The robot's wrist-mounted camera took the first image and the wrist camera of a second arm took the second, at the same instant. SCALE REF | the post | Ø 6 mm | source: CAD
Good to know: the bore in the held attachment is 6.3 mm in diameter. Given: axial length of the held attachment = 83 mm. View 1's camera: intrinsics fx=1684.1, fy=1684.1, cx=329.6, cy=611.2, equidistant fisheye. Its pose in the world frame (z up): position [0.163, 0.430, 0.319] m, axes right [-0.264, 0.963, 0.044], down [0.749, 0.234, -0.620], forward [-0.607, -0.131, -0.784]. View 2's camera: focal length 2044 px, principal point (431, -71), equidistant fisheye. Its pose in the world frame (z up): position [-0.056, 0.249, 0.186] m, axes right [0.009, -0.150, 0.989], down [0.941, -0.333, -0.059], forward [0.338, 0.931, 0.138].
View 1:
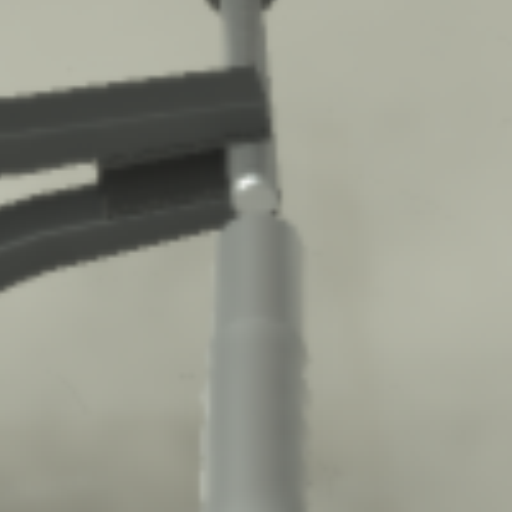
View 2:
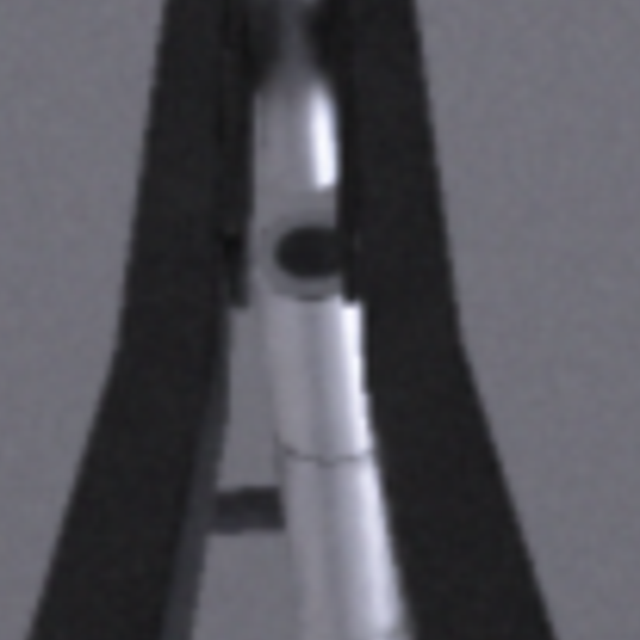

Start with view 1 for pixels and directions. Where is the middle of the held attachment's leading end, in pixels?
(259, 247)
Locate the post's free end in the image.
(255, 200)
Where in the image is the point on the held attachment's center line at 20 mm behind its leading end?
(256, 359)
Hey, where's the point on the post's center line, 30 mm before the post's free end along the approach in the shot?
(267, 361)
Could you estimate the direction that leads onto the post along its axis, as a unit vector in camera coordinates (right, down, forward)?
[-0.07, -0.74, 0.67]
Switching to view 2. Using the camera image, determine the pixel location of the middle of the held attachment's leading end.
(314, 251)
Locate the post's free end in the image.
(305, 166)
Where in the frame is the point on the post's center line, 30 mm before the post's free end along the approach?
(329, 407)
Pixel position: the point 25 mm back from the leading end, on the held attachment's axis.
(334, 451)
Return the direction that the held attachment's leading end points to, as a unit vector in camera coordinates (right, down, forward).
[-0.03, -0.80, -0.59]
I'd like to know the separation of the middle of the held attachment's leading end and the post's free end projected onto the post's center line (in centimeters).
1.0
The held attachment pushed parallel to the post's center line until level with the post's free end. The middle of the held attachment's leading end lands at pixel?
(306, 166)
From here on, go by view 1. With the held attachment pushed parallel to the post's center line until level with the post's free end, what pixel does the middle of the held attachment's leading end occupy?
(255, 200)
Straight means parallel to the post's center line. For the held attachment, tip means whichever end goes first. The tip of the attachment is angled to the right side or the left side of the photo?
It is angled to the right side.
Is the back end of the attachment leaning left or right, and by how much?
Left, 3°
